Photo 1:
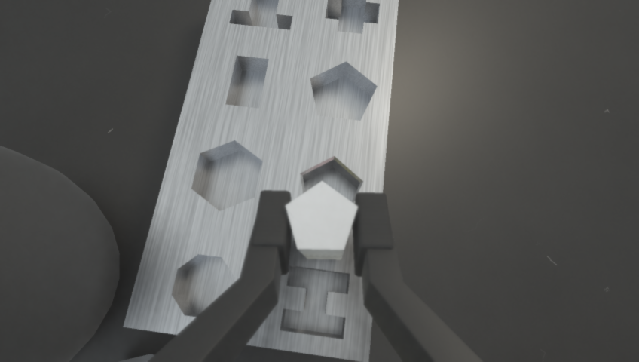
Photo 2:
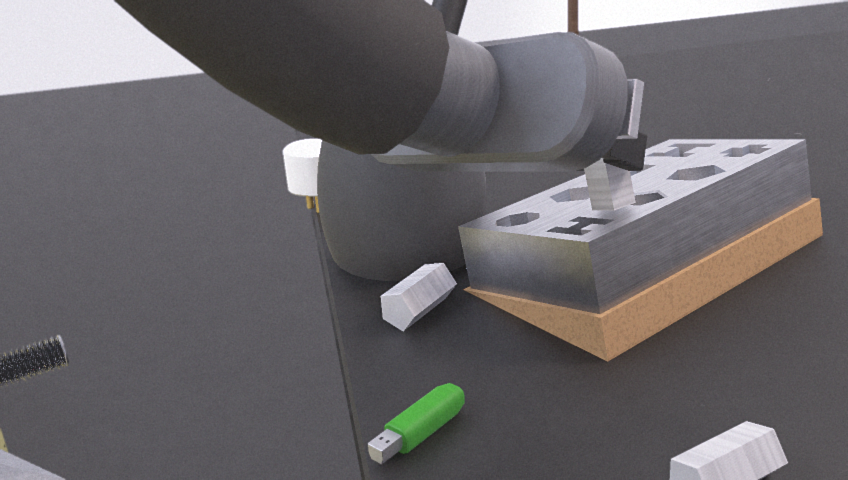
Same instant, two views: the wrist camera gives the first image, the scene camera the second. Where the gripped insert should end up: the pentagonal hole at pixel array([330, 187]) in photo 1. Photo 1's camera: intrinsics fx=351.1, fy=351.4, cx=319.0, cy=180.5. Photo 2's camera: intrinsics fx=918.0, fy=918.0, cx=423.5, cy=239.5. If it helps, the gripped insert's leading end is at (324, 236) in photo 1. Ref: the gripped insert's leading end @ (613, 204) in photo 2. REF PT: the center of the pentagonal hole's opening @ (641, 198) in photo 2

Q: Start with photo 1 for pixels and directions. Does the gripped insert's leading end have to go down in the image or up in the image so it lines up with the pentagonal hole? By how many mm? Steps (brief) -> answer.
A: Tip at (324, 236), pentagonal hole at (330, 187)
Gap along the axis ≈ 2.8 mm
Pushed straight in, it lands at (324, 237)
Its miss has a component of 49.5 px down in the image
Scale that way ≈ 2.38 px/mm
Offset = 49.5 / 2.38 = 20.8 mm
=> 20.8 mm up

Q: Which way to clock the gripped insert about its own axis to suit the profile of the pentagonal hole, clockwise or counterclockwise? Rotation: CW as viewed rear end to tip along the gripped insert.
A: clockwise

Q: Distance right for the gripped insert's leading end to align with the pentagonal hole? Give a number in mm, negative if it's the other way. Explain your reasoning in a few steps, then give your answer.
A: Tip at (324, 236), pentagonal hole at (330, 187)
Gap along the axis ≈ 2.8 mm
Pushed straight in, it lands at (324, 237)
Its miss has a component of 5.8 px left
Scale that way ≈ 2.42 px/mm
Offset = 5.8 / 2.42 = 2.4 mm
=> 2.4
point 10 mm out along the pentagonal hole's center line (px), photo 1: (330, 180)
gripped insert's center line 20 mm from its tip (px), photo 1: (323, 228)
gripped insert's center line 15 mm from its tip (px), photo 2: (608, 175)
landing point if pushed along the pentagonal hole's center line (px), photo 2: (614, 210)

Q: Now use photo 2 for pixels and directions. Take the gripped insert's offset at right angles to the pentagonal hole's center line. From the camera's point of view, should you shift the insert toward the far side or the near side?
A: The far side

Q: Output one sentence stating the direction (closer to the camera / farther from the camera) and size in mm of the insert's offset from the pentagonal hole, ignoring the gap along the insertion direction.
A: The insert is 15.7 mm closer to the camera.
